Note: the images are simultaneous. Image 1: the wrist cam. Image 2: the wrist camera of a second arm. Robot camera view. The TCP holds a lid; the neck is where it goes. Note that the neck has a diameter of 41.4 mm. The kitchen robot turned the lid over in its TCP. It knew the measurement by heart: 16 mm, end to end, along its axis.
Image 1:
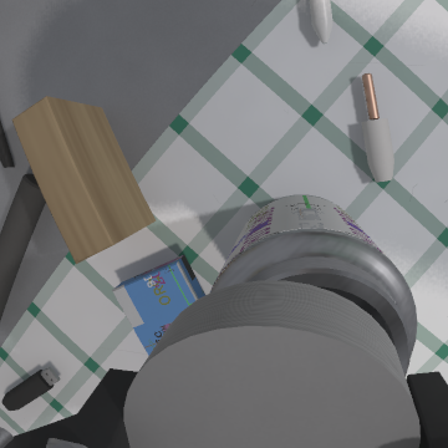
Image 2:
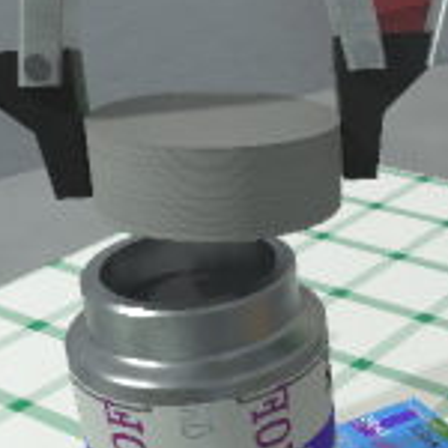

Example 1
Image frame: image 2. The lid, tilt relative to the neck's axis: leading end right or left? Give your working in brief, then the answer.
Leading end at [220, 203]
10 mm back along its center line: [217, 150]
If it were straight, that would be at [214, 152]
The difference has a component of 3.6 px right
At about 5.52 px/mm, that's 3.6 / 5.52 = 0.7 mm
Its rear end leans asin(0.7 / 10) = 4° that way, so its leading end points left
So: left

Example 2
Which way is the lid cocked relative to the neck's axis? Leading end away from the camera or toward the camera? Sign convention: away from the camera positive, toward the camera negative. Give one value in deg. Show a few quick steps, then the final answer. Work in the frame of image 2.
If it were straight, the lid would be seen about 69° from end-on
It's seen about 73° from end-on
Its rear end leans 73 - 69 = 4° away from the camera, so its leading end points toward the camera
So: -4
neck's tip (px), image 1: [314, 362]
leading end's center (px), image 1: [276, 391]
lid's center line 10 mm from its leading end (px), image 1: [271, 426]
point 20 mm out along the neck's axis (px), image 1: [321, 416]
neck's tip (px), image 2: [188, 263]
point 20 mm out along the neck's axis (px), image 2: [174, 164]
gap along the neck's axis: 11.8 mm
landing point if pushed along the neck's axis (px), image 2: [228, 260]
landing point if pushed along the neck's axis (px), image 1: [277, 362]

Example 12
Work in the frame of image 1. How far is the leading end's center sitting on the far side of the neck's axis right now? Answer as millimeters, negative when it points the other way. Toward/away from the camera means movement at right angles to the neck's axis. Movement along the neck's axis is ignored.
-0.4
